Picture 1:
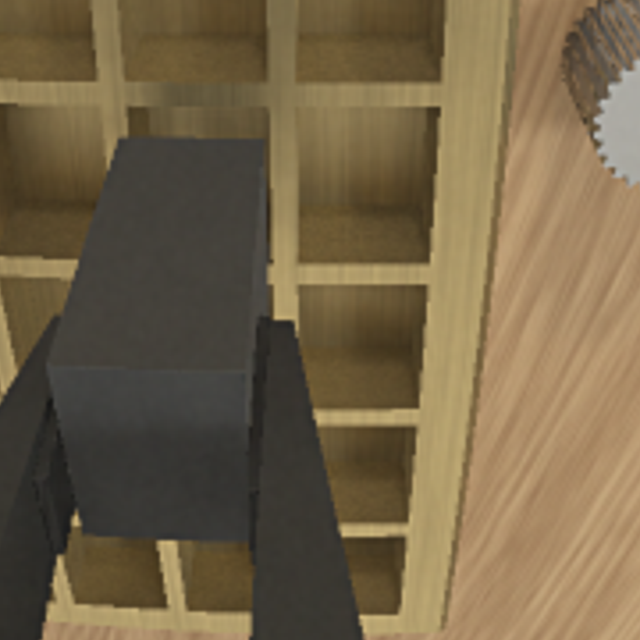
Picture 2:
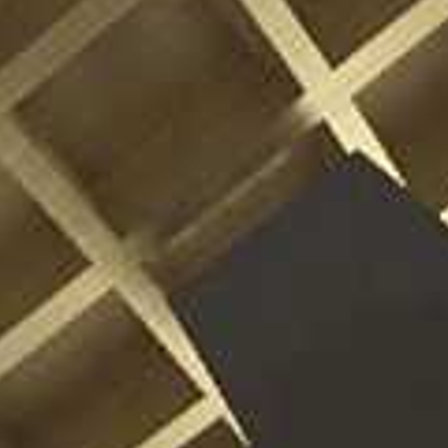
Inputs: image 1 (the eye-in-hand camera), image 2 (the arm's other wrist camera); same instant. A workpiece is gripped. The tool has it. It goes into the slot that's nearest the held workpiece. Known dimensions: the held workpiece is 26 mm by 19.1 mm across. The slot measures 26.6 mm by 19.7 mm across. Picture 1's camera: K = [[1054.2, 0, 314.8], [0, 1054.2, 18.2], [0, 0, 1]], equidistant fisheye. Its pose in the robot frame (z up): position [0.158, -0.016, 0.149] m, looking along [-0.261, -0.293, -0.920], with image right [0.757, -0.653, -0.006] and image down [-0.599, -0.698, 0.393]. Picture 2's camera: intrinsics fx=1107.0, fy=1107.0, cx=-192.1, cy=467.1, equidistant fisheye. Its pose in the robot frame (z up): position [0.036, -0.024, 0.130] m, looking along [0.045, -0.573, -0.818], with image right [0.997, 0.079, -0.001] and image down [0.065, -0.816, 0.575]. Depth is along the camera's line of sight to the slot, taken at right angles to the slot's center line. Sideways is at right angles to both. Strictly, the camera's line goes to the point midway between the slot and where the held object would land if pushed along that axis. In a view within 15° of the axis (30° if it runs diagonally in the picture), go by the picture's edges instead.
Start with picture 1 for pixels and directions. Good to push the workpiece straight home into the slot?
Yes. It's lined up and straight, so slide it straight in.

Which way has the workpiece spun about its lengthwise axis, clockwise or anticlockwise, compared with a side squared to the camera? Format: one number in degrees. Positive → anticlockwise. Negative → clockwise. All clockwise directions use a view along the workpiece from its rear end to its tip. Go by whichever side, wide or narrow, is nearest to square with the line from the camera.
+11
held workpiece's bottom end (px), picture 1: (196, 220)
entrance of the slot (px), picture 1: (201, 188)
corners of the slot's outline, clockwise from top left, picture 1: (126, 105), (269, 107), (273, 264), (141, 262)
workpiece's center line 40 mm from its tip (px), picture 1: (161, 429)
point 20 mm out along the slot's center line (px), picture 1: (186, 272)
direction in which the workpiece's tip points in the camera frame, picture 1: [0.00, -0.39, 0.92]
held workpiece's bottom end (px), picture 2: (305, 285)
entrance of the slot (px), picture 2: (277, 253)
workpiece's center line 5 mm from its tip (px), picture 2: (323, 307)
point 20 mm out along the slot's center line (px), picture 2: (348, 339)
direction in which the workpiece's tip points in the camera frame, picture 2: [0.00, -0.58, 0.82]
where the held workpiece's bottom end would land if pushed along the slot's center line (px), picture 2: (278, 253)
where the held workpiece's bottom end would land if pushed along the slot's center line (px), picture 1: (202, 188)
